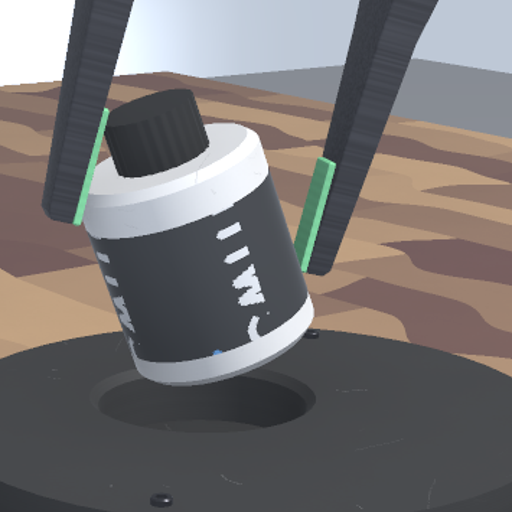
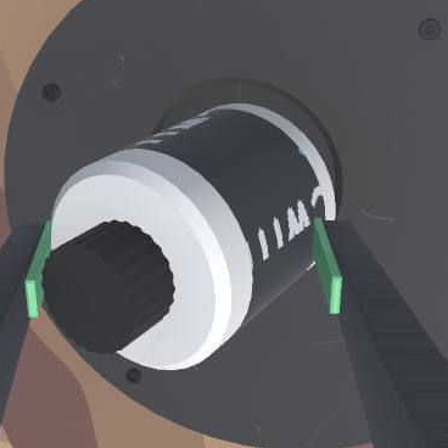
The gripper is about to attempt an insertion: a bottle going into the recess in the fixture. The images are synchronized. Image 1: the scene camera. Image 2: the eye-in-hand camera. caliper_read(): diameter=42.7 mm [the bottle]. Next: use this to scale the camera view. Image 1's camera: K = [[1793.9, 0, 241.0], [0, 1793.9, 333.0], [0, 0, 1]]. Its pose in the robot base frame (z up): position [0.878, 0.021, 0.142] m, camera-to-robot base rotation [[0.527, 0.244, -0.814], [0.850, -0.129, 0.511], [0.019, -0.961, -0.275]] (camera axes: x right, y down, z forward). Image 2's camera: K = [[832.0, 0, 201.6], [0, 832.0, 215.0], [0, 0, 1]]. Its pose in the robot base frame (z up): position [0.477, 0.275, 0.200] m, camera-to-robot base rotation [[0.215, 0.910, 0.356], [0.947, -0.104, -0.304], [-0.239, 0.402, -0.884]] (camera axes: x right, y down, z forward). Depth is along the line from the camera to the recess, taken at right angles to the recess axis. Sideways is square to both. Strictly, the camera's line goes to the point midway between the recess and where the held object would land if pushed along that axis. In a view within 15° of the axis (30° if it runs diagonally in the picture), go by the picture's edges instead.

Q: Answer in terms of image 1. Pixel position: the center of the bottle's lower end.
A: (227, 344)
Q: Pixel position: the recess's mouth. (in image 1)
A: (202, 395)
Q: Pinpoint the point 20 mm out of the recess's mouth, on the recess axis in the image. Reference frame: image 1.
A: (203, 311)
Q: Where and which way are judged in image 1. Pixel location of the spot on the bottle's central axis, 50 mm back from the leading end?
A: (158, 143)
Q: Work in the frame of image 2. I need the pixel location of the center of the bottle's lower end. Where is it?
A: (253, 192)
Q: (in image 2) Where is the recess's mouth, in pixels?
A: (235, 181)
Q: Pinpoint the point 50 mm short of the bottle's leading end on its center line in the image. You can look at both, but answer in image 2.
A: (117, 280)
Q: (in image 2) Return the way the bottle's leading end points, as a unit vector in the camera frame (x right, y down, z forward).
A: [0.55, -0.35, 0.76]
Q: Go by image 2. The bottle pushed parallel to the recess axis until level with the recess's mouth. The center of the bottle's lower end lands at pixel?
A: (262, 175)
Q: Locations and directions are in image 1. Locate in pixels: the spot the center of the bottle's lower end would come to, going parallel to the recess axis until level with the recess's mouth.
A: (226, 390)
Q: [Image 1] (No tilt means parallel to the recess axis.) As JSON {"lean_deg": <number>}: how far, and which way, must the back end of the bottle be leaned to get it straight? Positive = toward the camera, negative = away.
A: {"lean_deg": -6}
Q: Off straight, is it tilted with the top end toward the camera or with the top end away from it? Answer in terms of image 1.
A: Top toward
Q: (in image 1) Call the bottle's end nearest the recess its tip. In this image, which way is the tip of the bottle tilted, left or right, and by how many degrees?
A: Right, 18 degrees
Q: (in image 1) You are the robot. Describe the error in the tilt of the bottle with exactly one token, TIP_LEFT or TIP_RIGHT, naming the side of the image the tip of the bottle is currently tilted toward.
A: TIP_RIGHT
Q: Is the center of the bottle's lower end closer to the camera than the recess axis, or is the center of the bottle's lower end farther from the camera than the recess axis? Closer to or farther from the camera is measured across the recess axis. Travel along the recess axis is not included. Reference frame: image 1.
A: Farther
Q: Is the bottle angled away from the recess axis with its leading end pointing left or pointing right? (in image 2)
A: Right
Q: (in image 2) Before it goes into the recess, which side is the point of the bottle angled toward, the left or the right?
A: It's angled toward the right.
